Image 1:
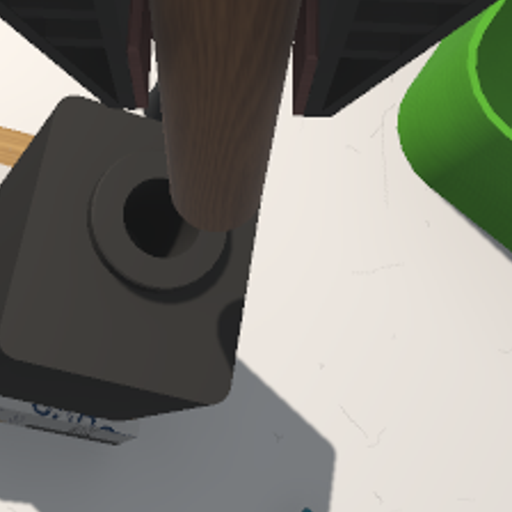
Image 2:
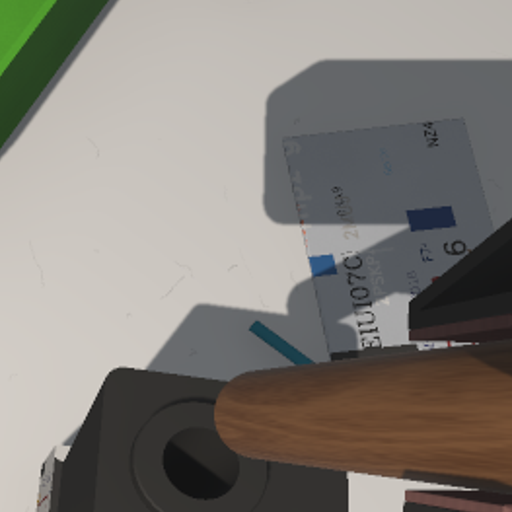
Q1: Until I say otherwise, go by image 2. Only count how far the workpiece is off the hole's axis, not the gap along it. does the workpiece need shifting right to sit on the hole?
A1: no
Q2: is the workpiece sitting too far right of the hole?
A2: yes
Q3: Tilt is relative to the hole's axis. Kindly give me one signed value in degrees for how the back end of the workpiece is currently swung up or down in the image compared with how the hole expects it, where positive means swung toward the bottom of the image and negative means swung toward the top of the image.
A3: +22°
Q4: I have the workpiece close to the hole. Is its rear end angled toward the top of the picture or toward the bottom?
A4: Bottom
